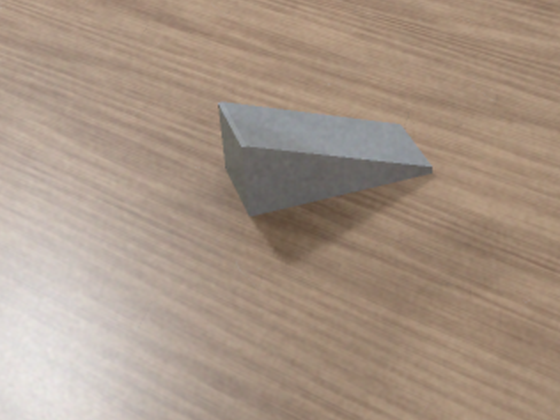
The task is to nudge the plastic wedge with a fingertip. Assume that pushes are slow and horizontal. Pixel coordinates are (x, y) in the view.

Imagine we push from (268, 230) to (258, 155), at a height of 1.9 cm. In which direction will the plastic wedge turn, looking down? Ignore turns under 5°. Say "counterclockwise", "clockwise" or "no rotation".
clockwise
